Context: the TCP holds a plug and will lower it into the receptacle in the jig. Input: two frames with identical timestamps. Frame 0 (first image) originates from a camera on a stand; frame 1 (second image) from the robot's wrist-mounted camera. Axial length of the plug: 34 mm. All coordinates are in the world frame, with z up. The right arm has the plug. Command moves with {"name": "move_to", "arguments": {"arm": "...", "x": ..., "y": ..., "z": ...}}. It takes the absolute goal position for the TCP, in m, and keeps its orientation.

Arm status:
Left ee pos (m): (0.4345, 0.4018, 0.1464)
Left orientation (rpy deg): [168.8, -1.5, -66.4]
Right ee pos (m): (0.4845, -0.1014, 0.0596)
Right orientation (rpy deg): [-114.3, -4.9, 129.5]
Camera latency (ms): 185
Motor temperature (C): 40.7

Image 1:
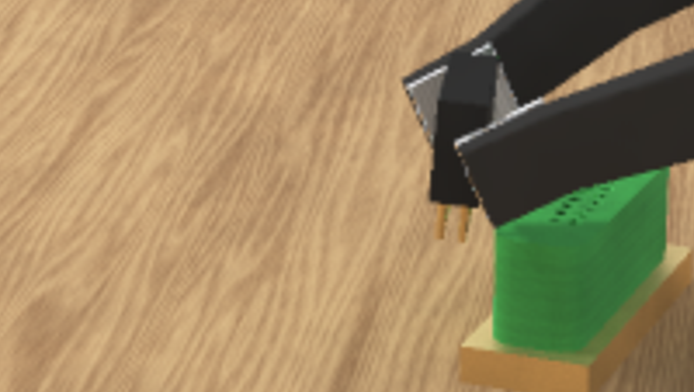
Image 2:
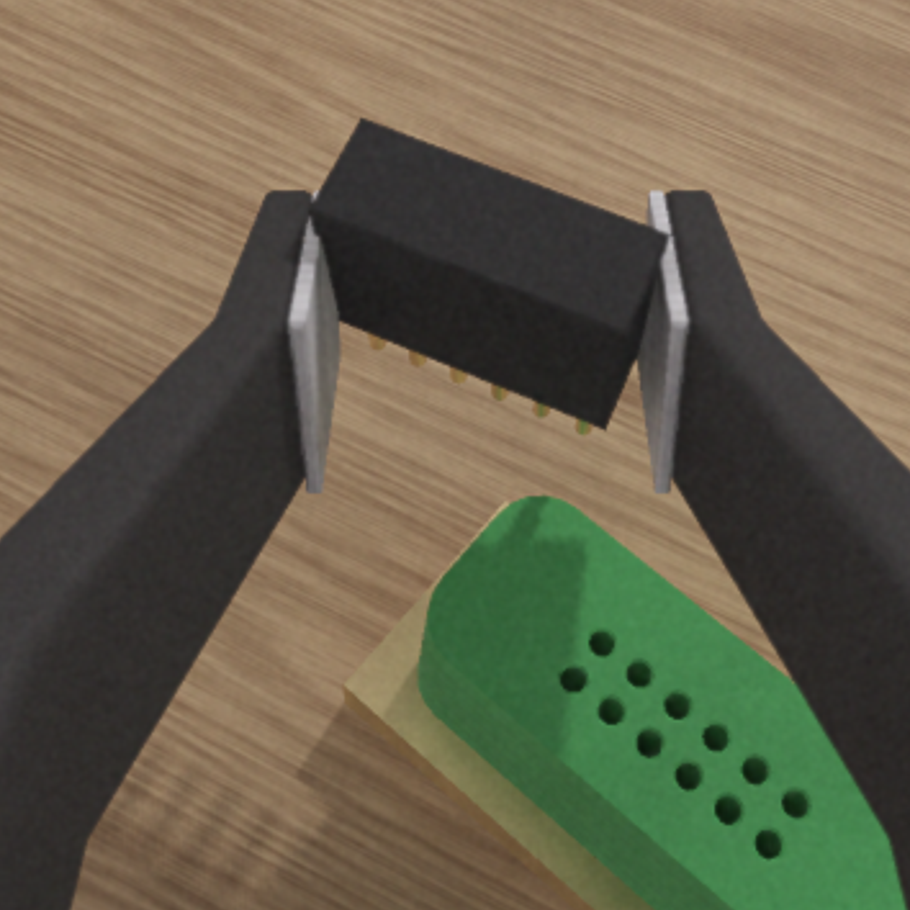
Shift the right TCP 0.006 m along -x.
{"name": "move_to", "arguments": {"arm": "right", "x": 0.4785, "y": -0.1014, "z": 0.0596}}
